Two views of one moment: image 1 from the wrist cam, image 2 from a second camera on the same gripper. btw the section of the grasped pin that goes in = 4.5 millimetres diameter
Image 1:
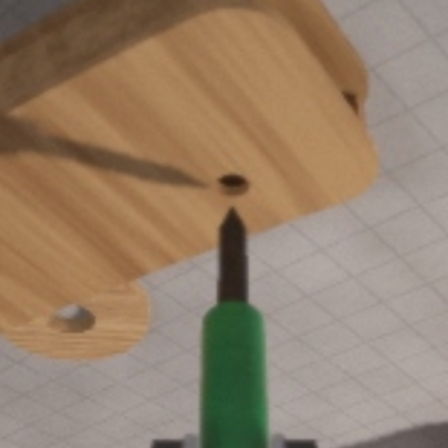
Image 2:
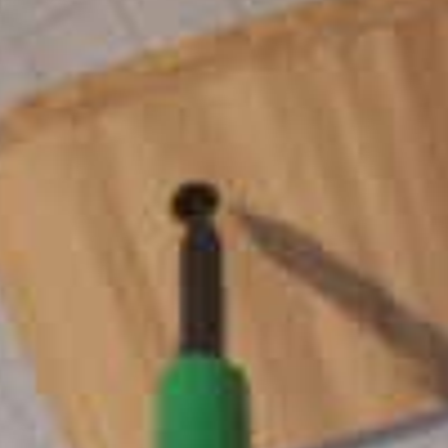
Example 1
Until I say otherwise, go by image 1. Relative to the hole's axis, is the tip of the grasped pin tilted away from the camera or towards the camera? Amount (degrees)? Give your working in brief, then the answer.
If it were straight, the grasped pin would be seen about 49° from end-on
It's seen about 33° from end-on
Its back end leans 49 - 33 = 16° towards the camera, so its tip points away from the camera
Final answer: 16° away
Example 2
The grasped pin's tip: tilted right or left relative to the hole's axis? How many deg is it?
0°
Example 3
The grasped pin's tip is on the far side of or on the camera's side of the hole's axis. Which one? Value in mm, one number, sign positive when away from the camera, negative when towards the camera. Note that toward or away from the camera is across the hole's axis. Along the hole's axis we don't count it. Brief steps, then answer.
Image 1: tip at (232, 207), hole at (232, 185)
Image 2: tip at (201, 208), hole at (196, 205)
Let g be the gap along the axis, d the offset away from image 1's camera, and s the offset to the right in image 1
s ≈ 0.0 mm
In image 1 it looks 3.6 mm out along the axis: 0.74 g + 0.68 d = 3.6
In image 2 it looks 0.4 mm out along the axis: 0.33 g - 0.85 d - 0.4 s = 0.4
Solving: g = 3.9 mm, d = 1.0 mm
Final answer: +1.0
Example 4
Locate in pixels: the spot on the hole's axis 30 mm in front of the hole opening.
(231, 337)
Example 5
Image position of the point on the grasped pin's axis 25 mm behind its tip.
(233, 304)
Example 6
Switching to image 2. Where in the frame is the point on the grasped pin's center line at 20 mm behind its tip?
(202, 326)
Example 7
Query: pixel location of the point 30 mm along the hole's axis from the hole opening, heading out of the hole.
(220, 313)
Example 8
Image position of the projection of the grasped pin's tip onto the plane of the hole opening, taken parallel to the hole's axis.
(198, 196)
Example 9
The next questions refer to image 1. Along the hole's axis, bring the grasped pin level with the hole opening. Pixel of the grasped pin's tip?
(232, 189)
